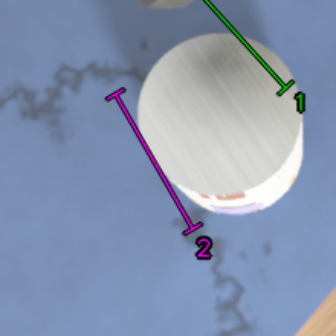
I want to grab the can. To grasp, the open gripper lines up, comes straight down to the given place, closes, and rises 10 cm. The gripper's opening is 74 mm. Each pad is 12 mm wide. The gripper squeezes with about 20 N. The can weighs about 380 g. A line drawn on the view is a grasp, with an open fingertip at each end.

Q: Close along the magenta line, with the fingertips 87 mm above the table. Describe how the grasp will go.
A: It slips out as the fingers close.
